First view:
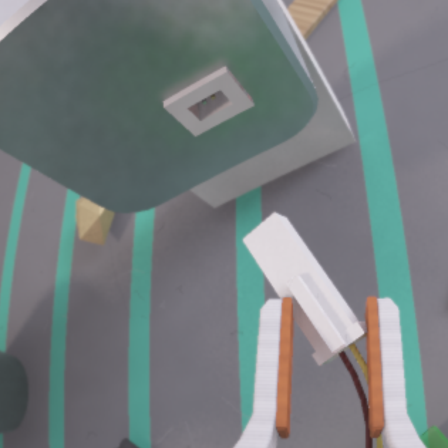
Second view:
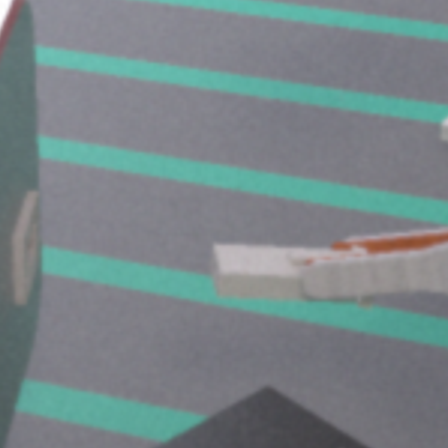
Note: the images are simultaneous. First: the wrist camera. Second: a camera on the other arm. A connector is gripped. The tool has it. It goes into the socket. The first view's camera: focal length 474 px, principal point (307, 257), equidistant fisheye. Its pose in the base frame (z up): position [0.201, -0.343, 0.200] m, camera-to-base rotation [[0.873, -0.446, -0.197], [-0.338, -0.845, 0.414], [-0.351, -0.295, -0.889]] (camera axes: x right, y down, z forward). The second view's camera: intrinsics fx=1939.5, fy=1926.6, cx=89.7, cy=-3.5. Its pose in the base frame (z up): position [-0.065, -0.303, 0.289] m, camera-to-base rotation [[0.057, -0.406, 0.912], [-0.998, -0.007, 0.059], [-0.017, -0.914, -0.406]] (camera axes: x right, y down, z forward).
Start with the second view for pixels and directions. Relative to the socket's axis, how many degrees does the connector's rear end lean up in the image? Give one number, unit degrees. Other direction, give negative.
0

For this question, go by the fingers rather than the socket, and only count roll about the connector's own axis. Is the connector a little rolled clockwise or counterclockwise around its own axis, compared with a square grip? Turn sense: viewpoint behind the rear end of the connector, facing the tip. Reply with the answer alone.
counterclockwise

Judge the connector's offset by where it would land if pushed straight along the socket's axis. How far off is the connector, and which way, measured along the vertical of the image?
1.9 mm toward the bottom

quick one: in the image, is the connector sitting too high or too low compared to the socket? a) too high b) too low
b

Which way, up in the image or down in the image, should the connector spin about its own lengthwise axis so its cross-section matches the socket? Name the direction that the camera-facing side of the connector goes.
up

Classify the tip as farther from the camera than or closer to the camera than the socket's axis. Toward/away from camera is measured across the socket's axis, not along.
farther

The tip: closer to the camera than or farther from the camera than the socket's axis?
farther

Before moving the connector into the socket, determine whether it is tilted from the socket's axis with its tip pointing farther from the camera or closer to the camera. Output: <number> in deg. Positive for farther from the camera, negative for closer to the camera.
-18

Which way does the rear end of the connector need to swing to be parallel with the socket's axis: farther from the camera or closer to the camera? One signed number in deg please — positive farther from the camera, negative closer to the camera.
-18

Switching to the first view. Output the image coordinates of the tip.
(264, 227)

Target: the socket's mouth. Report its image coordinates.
(210, 106)

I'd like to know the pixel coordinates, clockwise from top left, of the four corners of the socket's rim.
(187, 108), (220, 89), (232, 103), (200, 121)

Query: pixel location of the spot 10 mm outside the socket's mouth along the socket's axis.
(218, 145)

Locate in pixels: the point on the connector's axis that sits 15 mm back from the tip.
(314, 301)

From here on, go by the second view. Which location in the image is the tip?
(215, 270)

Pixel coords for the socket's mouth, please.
(32, 247)

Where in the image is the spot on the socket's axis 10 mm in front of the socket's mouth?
(99, 251)

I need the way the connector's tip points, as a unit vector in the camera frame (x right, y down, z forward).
[-0.98, -0.07, -0.17]

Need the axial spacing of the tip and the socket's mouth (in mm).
26.9

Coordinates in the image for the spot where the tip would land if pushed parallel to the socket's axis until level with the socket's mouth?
(36, 260)

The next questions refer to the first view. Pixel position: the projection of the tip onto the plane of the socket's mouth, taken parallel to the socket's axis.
(233, 110)
